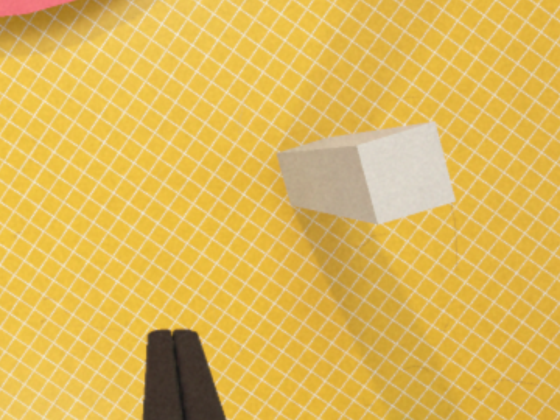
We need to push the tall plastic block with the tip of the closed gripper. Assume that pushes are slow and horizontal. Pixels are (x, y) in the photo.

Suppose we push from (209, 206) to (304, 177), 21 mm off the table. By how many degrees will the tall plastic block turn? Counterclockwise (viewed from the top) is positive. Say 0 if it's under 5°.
0

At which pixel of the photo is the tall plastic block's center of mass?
(347, 172)
